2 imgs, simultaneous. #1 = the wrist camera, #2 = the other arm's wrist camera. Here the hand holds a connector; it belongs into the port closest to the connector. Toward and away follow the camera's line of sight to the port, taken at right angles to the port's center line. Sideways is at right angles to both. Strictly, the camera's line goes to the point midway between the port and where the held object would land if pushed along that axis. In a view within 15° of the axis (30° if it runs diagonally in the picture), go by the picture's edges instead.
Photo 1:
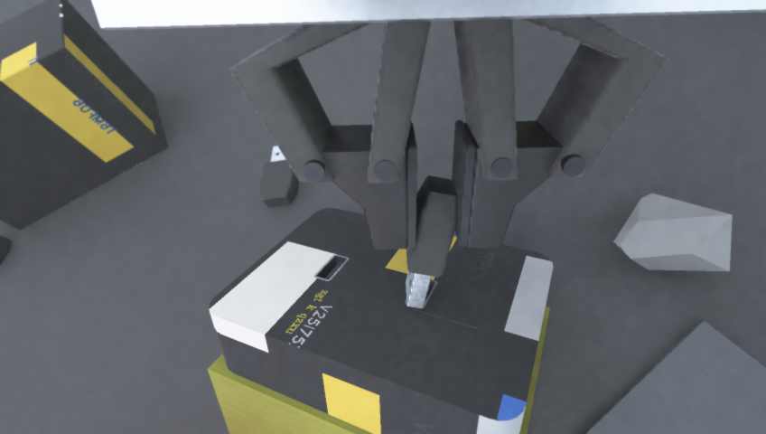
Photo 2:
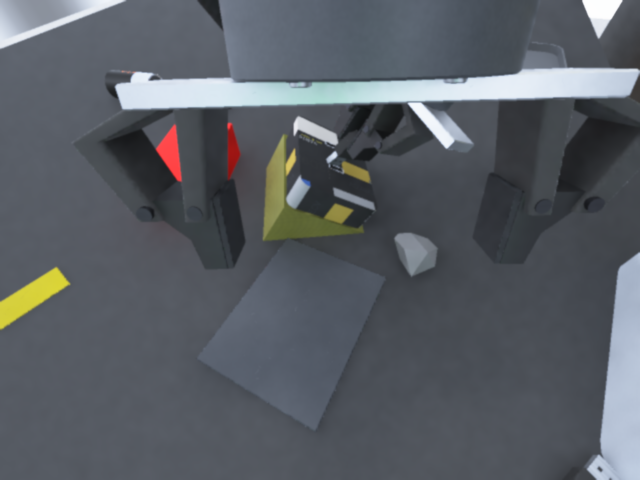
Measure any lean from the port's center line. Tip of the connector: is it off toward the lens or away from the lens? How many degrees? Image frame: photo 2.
Away from the lens, 3°

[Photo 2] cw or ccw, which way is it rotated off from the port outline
ccw

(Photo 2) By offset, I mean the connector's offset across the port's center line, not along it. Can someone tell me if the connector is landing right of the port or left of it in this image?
It's landing left of it.

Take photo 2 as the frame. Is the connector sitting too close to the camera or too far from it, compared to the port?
Too close

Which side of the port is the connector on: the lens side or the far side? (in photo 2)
the lens side

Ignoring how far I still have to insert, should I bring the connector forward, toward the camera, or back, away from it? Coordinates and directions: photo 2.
I should bring it back.

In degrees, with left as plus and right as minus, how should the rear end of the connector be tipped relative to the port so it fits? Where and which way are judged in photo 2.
+13°
